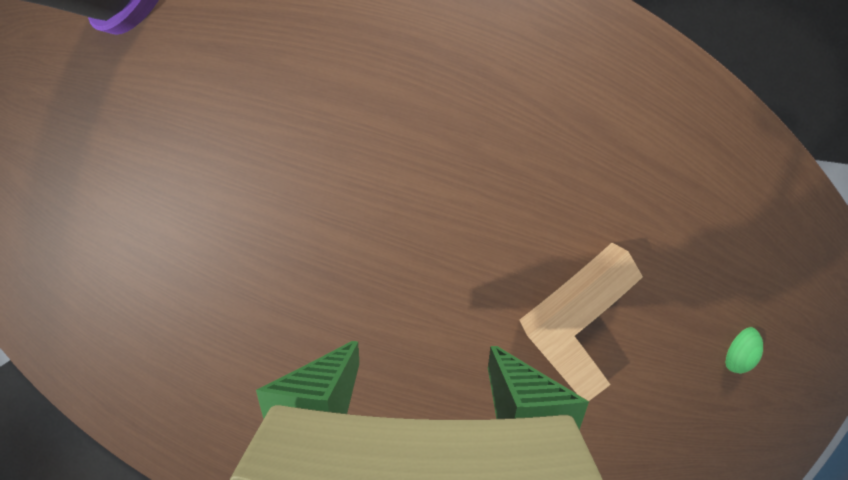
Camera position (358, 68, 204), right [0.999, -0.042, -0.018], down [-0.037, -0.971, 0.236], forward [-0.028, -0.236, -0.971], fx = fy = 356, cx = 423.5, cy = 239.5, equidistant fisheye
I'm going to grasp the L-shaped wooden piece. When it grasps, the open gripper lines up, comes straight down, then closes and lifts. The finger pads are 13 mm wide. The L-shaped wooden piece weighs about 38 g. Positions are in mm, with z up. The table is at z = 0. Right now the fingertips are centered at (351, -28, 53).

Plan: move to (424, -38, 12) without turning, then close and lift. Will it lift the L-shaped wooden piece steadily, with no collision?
Yes

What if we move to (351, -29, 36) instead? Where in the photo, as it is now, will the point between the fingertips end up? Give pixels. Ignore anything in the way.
(424, 341)

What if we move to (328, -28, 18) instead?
(385, 324)
